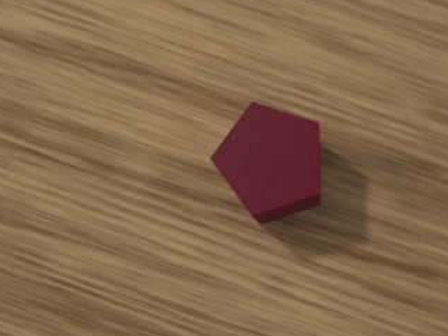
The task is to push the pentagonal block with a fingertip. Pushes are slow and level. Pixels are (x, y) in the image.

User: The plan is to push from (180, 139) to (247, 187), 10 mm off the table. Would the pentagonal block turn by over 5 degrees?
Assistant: Yes.
